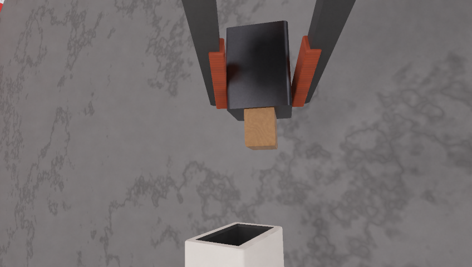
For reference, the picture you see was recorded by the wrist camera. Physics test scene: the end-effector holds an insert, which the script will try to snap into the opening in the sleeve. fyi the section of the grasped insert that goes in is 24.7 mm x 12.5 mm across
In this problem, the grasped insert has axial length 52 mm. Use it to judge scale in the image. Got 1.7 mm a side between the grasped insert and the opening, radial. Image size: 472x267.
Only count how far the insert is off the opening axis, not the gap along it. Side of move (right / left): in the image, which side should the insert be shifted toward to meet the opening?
Left
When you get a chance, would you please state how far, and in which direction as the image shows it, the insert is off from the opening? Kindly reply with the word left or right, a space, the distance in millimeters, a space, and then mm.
right 11.5 mm
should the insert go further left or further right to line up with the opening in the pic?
further left
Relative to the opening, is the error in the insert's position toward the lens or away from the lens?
Away from the lens
